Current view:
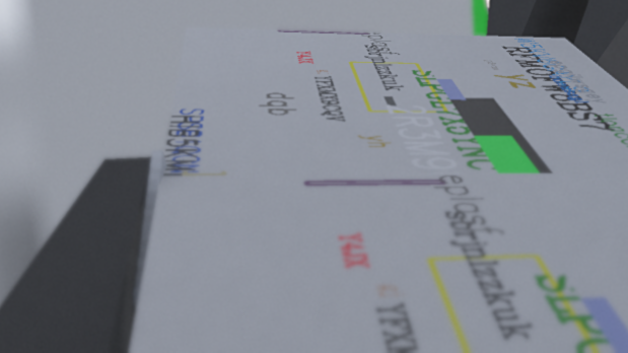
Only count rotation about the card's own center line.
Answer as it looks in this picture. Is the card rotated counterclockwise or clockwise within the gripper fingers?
clockwise
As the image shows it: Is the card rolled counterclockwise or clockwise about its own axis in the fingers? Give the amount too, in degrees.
5° clockwise
